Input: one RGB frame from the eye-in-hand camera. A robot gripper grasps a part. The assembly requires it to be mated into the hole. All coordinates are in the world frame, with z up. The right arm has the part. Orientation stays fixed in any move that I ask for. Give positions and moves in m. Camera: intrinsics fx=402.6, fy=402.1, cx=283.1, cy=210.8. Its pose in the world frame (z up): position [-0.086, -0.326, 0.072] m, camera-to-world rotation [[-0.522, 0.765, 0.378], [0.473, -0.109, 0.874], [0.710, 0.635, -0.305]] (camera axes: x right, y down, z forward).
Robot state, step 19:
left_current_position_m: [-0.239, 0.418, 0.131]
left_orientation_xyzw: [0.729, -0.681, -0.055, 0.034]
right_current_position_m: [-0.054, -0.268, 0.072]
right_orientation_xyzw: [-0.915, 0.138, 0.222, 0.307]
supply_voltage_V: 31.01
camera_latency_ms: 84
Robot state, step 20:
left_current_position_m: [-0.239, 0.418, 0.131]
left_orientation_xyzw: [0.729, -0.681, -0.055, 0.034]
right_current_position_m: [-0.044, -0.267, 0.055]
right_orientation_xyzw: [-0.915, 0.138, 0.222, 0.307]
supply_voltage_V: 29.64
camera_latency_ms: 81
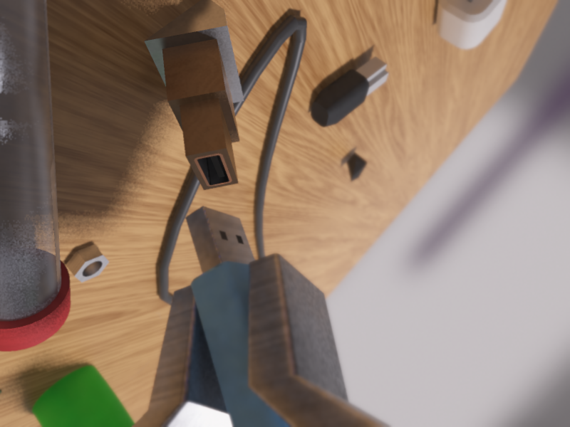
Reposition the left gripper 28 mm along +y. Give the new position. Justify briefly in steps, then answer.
Now at [-0.239, 0.418, 0.131]
Move by [0.000, 0.028, 0.000]
x: -0.239 + 0.000 = -0.239
y: 0.418 + 0.028 = 0.446
z: 0.131 + 0.000 = 0.131
Answer: [-0.239, 0.446, 0.131]
